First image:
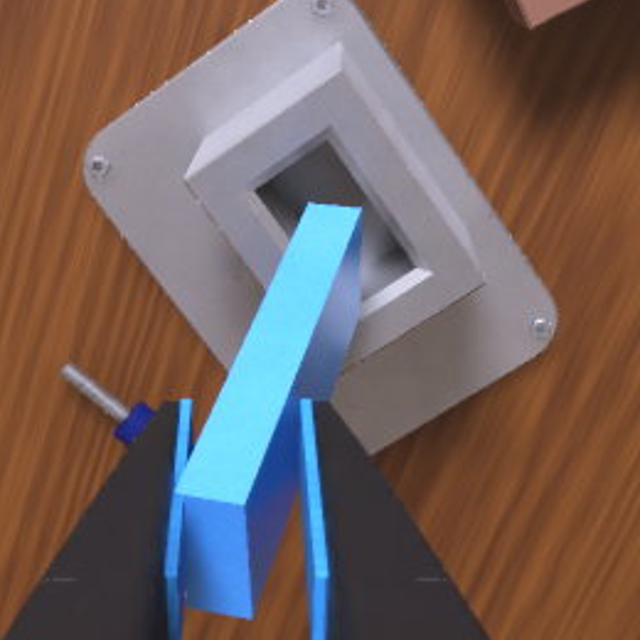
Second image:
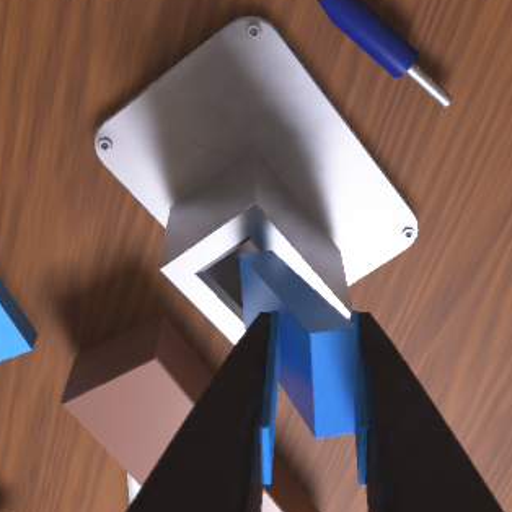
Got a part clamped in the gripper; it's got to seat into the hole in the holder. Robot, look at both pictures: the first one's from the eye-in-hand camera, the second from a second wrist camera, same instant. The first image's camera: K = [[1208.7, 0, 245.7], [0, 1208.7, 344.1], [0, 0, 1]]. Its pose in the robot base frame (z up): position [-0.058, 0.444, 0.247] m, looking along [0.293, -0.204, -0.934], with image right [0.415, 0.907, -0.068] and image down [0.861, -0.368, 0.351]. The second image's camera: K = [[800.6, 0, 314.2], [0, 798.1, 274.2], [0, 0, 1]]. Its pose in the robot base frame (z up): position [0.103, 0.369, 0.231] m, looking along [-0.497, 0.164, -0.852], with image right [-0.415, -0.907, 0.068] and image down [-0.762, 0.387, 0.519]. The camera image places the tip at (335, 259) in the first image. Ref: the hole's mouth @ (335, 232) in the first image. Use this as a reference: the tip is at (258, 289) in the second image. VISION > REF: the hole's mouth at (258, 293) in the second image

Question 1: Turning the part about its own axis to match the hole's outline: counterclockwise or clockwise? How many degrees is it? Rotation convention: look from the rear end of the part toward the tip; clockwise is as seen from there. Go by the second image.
Counterclockwise, 36 degrees
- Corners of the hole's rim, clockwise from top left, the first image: (253, 192), (327, 141), (417, 271), (343, 318)
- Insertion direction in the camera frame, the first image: [0.07, -0.35, 0.93]
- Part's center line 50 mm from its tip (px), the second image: (306, 347)
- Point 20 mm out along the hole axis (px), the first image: (336, 265)
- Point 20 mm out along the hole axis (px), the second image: (259, 334)
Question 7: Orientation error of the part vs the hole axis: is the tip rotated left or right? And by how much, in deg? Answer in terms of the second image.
Left, 12 degrees
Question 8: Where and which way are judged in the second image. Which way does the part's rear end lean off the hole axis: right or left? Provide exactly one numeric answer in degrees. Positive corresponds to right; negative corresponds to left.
12
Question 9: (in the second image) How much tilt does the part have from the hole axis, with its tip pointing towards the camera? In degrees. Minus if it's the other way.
-17
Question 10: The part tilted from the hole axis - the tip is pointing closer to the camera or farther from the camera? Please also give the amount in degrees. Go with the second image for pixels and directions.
Farther, 17 degrees
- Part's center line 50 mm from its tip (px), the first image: (258, 449)
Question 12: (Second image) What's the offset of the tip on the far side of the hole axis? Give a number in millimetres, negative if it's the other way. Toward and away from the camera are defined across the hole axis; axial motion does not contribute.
-3.7
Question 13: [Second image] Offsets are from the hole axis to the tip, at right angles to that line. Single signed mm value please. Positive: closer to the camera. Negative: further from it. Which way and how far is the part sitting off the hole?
3.7
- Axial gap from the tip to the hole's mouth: 4.2 mm
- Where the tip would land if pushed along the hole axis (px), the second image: (258, 281)
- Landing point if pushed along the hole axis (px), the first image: (335, 252)
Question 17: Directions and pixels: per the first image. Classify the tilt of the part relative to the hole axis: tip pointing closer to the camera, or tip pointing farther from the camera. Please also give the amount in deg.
Closer, 17 degrees
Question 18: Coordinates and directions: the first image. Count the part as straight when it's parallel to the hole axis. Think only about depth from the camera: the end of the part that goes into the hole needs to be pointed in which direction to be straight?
Away from the camera
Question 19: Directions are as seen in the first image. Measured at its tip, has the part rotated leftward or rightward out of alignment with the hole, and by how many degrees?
Rightward, 13°
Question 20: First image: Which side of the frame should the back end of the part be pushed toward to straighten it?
Right
